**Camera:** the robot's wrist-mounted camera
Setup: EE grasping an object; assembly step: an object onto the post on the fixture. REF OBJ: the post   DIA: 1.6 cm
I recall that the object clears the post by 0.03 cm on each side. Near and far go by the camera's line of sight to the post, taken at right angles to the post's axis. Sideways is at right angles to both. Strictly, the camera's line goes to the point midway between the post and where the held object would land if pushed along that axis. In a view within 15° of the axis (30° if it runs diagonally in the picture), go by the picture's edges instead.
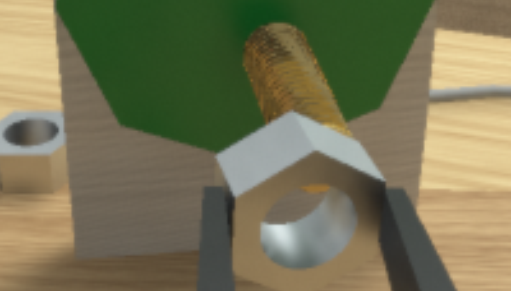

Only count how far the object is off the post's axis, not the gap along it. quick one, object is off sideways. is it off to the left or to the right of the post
to the left
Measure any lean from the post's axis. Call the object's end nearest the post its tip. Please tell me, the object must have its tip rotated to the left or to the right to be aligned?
To the right.
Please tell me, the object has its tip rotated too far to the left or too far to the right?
Too far to the left.
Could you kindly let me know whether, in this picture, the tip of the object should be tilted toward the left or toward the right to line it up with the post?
The tip should be tilted toward the right.
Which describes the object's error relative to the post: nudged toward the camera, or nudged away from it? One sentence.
It's nudged toward the camera.
